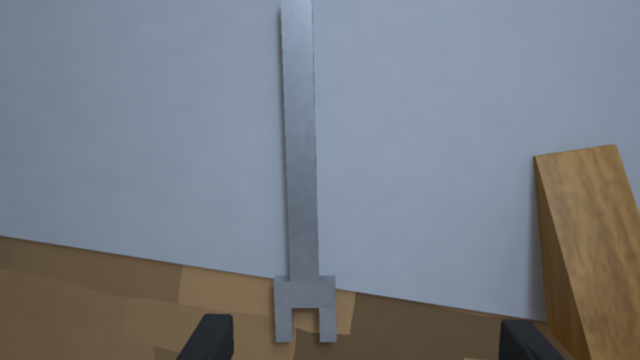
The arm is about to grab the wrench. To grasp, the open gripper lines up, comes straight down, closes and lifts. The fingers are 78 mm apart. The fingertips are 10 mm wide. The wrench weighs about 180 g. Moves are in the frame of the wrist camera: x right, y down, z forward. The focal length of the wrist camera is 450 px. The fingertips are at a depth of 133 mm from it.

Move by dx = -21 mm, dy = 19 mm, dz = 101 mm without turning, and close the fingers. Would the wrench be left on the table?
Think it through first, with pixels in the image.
Open fingertips: [229, 305] and [379, 307]
Their height above the table: 5 mm
Way in: clear.
The fingers overlap it by 3 mm from their tips.
Width at the pads: 31 mm
Once gripped, the pads press on it head-on.
Weight: about 180 g
Center of mass: [302, 192], 59 mm horizontally from the middle of where it's gripped
The pads can hold that.
Answer: No

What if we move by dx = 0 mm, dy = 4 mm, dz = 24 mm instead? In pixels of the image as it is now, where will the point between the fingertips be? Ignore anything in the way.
[358, 323]

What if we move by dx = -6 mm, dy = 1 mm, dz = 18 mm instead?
[342, 322]
